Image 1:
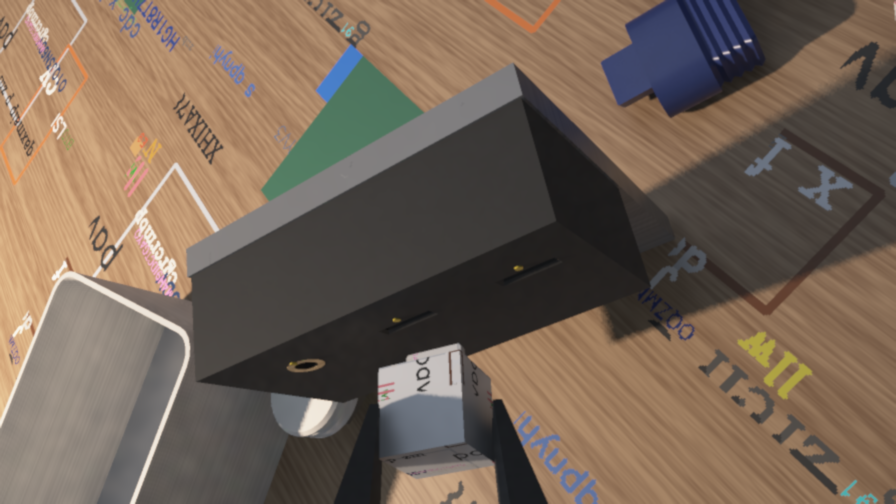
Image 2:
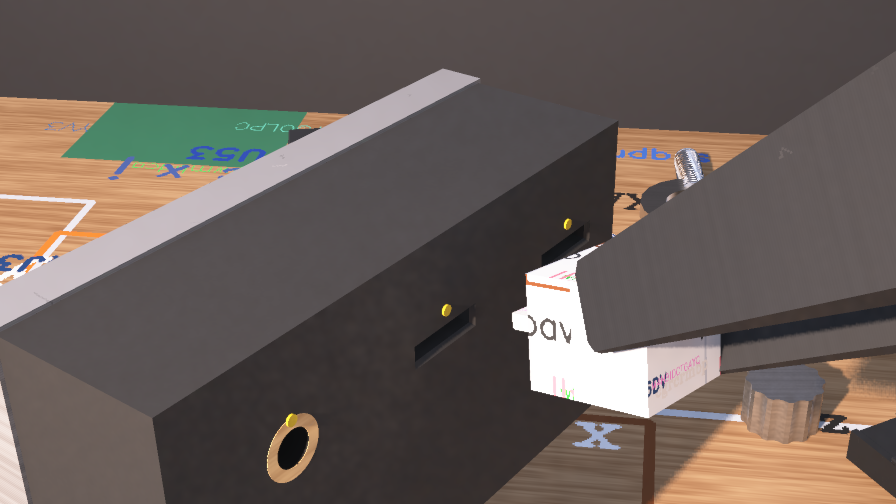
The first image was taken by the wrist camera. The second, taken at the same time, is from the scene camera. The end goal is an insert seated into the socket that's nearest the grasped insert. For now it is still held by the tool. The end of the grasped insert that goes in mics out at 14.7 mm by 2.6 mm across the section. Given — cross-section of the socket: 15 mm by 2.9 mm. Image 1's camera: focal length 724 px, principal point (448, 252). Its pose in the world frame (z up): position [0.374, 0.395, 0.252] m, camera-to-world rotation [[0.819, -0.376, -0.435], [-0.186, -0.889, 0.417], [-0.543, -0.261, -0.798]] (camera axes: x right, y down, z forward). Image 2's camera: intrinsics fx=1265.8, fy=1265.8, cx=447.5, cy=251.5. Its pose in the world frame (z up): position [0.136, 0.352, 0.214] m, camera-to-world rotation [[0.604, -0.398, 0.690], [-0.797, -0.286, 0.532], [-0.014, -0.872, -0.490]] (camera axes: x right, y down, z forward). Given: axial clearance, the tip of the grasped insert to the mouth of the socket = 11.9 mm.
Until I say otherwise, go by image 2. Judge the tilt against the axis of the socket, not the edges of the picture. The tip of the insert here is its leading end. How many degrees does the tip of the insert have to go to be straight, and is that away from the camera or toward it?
9°, toward the camera
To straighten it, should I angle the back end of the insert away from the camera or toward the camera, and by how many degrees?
Away from the camera, 9 degrees
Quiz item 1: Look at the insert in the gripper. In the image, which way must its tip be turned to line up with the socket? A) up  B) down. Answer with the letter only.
A
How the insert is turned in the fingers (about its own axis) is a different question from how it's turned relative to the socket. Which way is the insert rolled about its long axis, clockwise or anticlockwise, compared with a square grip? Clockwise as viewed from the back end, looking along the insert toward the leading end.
Anticlockwise
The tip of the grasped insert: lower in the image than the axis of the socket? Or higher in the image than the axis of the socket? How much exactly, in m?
0.0097 m higher
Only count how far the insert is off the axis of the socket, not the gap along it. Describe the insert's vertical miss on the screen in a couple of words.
Too far up
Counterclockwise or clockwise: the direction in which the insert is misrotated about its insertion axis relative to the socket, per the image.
clockwise
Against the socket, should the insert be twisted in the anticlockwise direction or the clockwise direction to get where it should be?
anticlockwise
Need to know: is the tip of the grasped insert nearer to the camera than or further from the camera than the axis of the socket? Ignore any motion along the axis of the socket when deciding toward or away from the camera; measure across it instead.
Further
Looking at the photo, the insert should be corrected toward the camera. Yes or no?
Yes
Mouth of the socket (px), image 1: (408, 322)
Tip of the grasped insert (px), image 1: (435, 351)
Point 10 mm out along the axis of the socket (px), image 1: (414, 358)
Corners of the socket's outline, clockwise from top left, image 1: (382, 331), (427, 312), (434, 314), (389, 333)
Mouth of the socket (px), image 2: (446, 335)
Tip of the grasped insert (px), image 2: (539, 308)
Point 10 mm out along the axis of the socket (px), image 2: (495, 355)
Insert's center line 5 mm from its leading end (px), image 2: (563, 313)
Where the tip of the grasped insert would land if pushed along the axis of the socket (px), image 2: (479, 286)
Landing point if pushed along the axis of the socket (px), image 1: (426, 306)
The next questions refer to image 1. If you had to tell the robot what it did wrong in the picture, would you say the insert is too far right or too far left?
I'd say it's too far right.
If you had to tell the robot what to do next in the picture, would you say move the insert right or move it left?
I'd say move it left.
